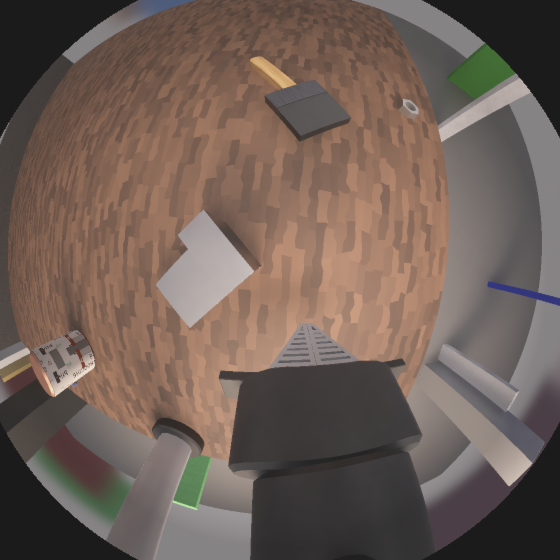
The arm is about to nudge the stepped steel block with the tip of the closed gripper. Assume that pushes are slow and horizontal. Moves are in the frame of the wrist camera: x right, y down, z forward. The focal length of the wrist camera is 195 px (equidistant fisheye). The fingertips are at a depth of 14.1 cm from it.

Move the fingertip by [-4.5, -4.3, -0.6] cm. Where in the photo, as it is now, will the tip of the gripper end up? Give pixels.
[243, 266]

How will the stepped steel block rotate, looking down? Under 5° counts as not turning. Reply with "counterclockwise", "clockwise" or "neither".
counterclockwise

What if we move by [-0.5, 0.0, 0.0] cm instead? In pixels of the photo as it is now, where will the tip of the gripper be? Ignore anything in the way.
[299, 326]

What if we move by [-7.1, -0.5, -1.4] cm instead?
[206, 321]
